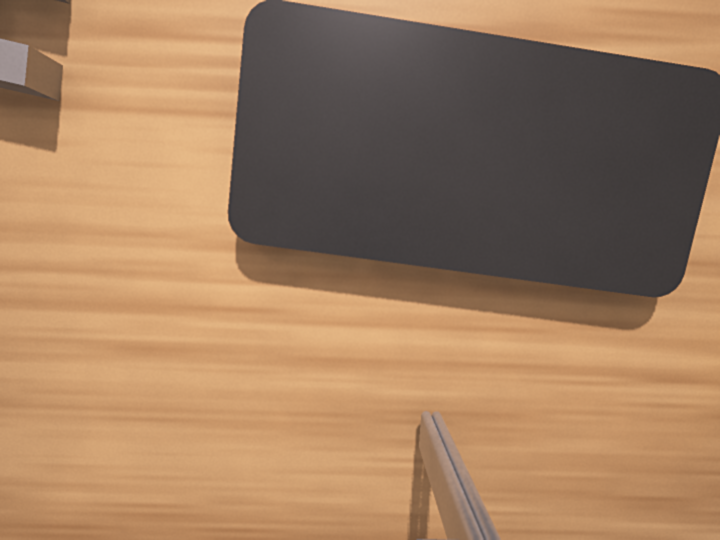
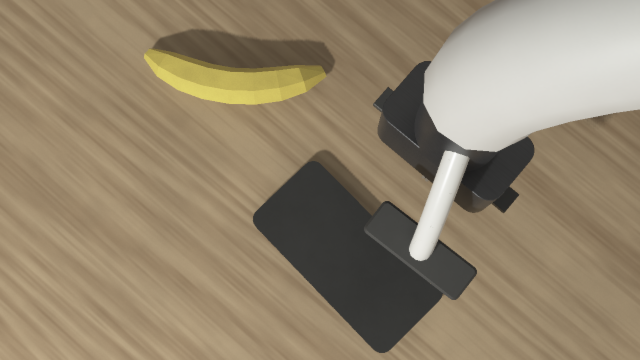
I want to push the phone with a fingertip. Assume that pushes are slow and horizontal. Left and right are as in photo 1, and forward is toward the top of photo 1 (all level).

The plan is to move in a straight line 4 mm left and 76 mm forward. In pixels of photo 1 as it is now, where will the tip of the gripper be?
[421, 200]

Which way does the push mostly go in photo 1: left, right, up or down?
up

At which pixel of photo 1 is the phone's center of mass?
[471, 161]

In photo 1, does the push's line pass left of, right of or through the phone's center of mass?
Left of it

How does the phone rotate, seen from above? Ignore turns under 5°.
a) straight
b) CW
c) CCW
b
